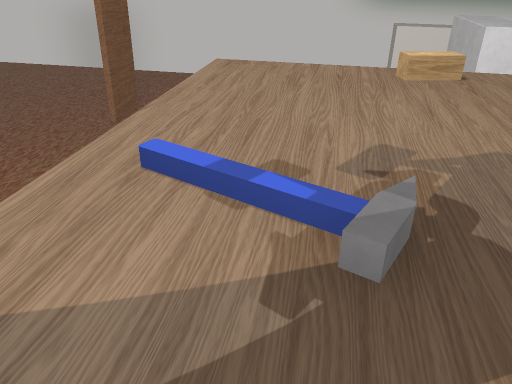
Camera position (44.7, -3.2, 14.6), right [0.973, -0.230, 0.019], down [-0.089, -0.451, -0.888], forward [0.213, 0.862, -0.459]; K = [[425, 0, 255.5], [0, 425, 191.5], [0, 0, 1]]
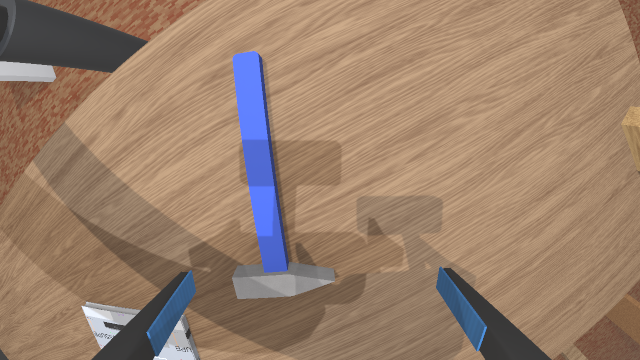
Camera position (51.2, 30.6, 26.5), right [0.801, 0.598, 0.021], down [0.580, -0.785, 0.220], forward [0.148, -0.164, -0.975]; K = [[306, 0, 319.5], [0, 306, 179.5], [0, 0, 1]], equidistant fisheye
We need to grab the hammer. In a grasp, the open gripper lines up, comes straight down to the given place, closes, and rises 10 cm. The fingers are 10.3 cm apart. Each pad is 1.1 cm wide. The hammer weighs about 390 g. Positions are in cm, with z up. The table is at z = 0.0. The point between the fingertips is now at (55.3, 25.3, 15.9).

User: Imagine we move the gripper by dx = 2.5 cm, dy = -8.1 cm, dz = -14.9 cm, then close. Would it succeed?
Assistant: Yes
